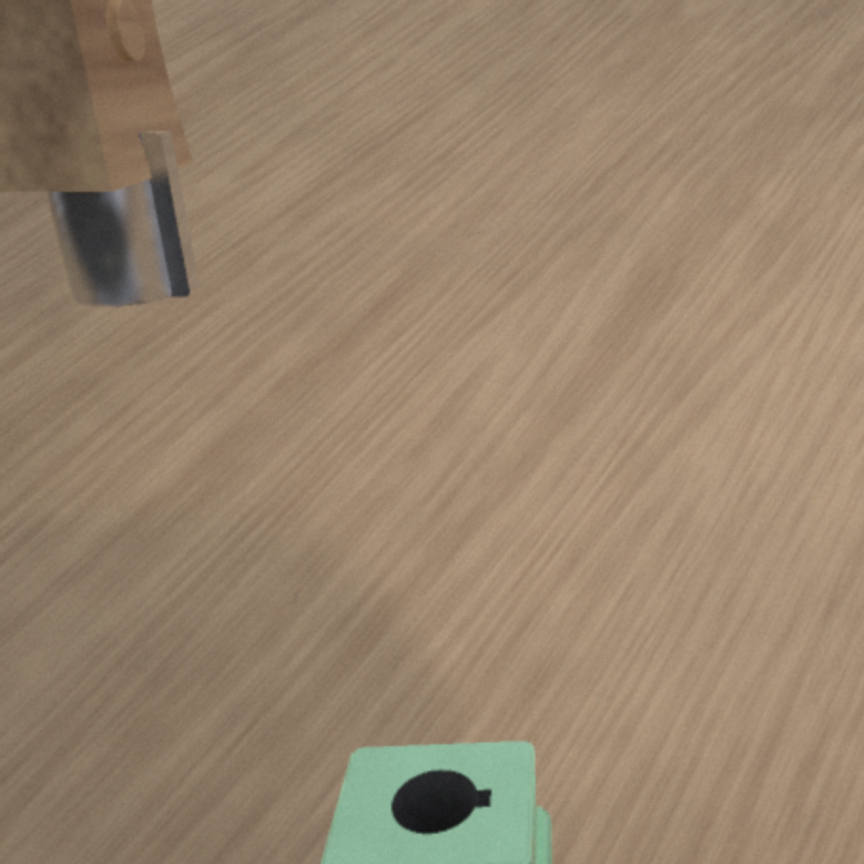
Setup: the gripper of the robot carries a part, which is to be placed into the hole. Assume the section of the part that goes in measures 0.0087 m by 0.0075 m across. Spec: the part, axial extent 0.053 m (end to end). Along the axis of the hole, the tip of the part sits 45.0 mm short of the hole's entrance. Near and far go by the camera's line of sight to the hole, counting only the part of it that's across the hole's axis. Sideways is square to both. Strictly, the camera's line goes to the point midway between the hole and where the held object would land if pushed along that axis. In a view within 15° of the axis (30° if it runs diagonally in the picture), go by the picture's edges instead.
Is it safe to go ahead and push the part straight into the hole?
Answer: No. Shift the part 17 mm to the right and 13 mm toward the viewer. Then push it straight in.
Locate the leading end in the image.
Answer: (128, 294)
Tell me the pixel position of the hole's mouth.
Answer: (434, 800)
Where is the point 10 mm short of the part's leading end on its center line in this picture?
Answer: (98, 155)
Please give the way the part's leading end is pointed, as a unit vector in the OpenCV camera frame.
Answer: [-0.01, 0.91, 0.41]
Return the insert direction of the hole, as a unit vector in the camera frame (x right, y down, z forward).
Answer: [-0.01, 0.91, 0.41]
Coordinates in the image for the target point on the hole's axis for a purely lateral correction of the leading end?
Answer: (388, 316)
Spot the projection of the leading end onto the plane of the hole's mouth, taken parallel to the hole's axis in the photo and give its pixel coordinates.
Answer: (227, 756)
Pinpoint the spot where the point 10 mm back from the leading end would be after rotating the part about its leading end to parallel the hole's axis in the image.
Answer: (98, 155)
